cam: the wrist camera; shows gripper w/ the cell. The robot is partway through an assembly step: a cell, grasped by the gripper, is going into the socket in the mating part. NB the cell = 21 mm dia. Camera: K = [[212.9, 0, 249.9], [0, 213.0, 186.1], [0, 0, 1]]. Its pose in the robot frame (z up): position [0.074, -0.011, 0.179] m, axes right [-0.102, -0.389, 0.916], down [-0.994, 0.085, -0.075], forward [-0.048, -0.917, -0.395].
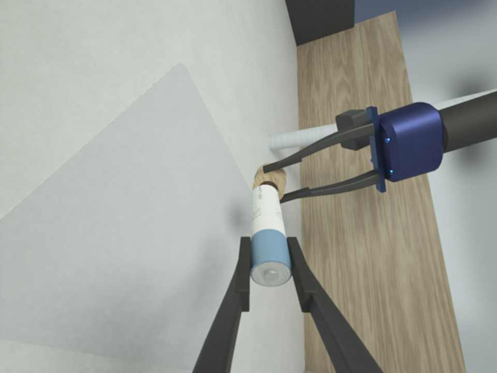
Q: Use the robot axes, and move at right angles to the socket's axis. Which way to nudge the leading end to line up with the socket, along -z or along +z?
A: -z
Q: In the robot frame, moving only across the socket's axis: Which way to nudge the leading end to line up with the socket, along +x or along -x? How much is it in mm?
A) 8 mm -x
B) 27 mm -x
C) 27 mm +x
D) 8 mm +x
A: B
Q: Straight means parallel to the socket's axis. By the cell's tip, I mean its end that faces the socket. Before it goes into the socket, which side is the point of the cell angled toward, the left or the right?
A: It's angled toward the left.
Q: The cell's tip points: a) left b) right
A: a
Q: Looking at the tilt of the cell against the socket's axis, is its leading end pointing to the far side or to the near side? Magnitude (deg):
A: Near side, 2°
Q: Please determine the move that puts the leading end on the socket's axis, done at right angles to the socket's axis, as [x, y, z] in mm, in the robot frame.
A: [-27.2, -10.2, -10.3]
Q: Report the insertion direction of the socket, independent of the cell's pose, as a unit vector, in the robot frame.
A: [0.40, -0.91, -0.15]
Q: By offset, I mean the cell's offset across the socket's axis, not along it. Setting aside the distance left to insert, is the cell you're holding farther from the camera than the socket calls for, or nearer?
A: Nearer
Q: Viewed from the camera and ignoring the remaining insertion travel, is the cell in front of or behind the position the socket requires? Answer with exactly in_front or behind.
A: in_front
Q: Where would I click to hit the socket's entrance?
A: [268, 189]
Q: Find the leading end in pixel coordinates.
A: [264, 196]
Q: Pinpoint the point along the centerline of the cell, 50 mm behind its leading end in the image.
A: [268, 244]
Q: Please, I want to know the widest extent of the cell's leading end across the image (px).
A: 27 px
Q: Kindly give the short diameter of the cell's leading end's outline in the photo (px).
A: 22 px
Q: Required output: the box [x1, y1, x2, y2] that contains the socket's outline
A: [258, 181, 277, 198]
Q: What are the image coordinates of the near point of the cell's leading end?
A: [267, 184]
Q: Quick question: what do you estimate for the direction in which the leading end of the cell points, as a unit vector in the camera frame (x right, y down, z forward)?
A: [0.01, -0.52, 0.85]
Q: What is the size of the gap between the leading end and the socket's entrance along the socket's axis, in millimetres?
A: 67 mm
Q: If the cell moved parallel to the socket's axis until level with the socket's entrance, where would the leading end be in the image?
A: [271, 164]
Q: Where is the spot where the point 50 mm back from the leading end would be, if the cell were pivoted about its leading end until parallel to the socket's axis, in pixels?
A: [254, 239]
